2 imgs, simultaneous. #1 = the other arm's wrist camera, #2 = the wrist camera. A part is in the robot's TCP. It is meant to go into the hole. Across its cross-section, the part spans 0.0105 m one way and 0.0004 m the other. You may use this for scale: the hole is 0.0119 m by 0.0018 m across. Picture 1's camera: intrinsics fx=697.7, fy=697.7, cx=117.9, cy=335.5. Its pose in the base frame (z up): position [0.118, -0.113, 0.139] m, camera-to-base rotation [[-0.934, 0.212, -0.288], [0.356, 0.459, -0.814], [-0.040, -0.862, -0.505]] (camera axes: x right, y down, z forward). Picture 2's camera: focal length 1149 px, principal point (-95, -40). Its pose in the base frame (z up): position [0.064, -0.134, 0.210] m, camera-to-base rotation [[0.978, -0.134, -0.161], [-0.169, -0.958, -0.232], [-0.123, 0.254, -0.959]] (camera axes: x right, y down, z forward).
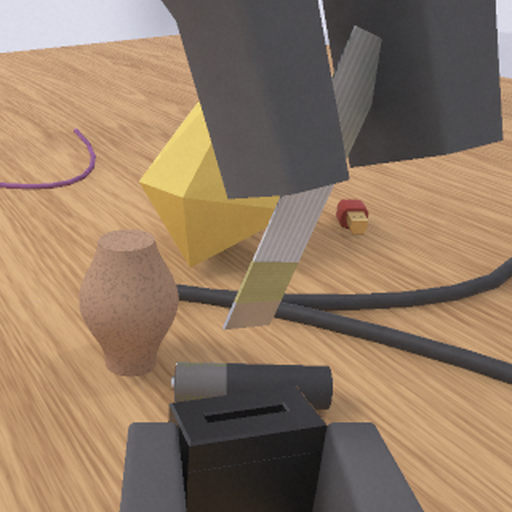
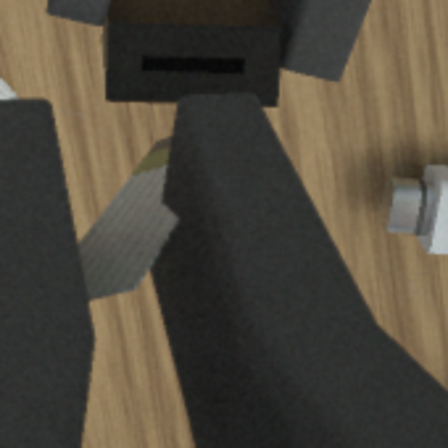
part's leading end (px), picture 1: (246, 326)
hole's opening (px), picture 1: (246, 411)
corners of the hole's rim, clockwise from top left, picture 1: (204, 414), (282, 402), (287, 409), (208, 421)
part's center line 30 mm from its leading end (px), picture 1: (343, 112)
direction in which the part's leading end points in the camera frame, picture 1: [-0.31, 0.86, 0.41]
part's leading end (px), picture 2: (201, 128)
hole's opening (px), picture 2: (192, 66)
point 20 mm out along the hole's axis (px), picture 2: (211, 132)
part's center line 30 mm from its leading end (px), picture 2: (113, 252)
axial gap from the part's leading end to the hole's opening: 12.6 mm
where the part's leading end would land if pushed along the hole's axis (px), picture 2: (190, 87)
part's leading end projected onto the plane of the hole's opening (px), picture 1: (240, 400)
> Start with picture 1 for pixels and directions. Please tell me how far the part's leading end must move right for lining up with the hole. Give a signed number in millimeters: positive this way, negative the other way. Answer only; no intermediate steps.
1.0
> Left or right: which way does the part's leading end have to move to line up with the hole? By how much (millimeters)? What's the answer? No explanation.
right, 1.0 mm
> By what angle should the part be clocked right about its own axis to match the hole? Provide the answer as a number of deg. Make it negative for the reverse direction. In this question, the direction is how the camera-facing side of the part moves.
-28.0
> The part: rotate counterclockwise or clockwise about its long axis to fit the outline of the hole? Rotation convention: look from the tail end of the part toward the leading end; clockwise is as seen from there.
clockwise
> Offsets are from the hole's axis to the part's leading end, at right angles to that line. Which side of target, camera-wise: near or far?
Far.
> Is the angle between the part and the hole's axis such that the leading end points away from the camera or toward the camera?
toward
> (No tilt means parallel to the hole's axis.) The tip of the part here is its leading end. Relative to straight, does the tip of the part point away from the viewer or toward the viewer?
toward
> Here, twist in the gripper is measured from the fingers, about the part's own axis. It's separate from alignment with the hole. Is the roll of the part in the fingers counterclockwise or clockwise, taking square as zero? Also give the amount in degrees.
counterclockwise, 28.1°
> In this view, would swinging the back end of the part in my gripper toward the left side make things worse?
No
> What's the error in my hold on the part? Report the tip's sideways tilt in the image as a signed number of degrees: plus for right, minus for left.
-17.9°
